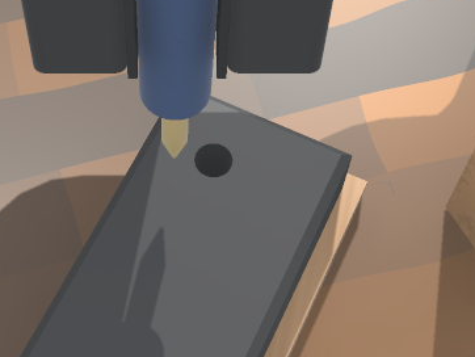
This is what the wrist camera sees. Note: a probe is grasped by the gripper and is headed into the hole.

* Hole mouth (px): (213, 160)
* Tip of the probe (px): (174, 156)
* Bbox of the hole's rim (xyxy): [194, 143, 232, 177]
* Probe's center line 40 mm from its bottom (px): (176, 21)
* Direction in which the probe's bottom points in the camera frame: [-0.01, 0.49, 0.87]
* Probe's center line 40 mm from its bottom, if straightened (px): (173, 21)
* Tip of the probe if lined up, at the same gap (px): (215, 135)
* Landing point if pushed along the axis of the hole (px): (174, 181)

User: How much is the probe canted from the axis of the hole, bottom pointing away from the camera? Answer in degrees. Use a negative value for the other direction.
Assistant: 0

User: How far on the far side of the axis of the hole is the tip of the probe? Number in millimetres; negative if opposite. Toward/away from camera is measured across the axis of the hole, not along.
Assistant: -4.4
